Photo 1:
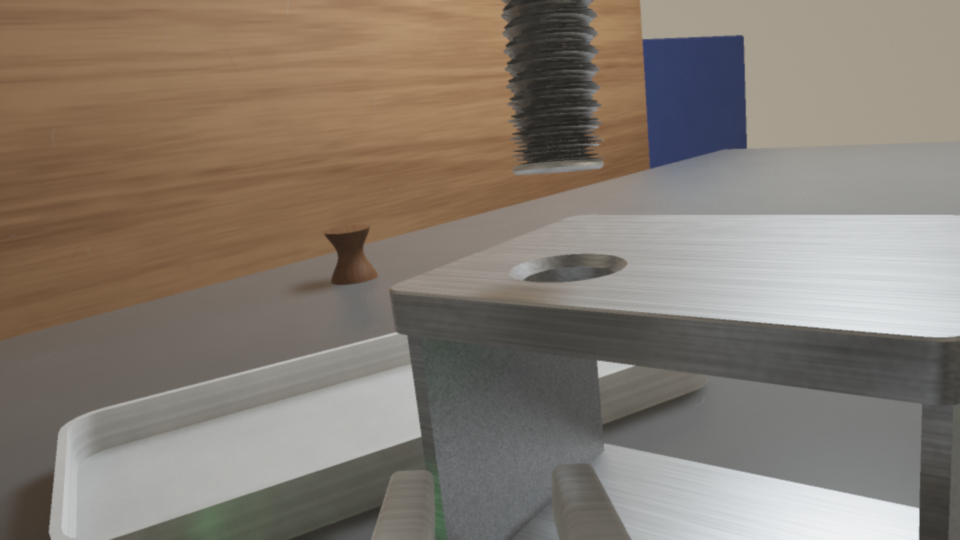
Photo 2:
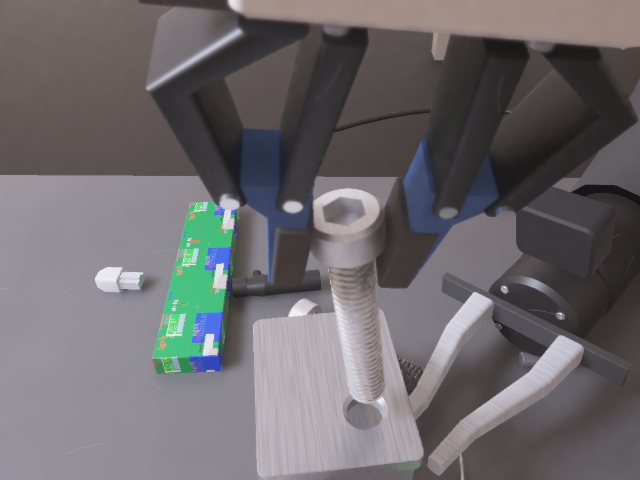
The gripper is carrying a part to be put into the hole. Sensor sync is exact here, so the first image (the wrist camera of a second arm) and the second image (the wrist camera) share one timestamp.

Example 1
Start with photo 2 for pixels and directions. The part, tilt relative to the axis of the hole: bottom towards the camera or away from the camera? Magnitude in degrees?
away, 4°
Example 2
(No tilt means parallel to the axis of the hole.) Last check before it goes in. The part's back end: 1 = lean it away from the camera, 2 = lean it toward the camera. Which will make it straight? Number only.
1
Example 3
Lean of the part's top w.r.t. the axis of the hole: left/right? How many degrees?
left, 6°
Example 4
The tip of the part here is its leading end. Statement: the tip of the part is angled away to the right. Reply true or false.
true
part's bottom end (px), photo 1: (558, 171)
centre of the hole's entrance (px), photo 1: (567, 267)
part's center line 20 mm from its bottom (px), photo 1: (550, 50)
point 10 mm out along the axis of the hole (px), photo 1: (562, 210)
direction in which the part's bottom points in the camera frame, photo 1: [0.07, 0.99, 0.10]
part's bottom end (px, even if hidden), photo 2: (367, 387)
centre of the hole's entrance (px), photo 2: (365, 409)
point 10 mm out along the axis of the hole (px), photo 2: (366, 396)
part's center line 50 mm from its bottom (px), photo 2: (357, 314)
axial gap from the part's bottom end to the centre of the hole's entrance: 16.8 mm
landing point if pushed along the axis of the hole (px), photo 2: (365, 409)
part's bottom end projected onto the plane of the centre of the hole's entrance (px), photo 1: (566, 267)
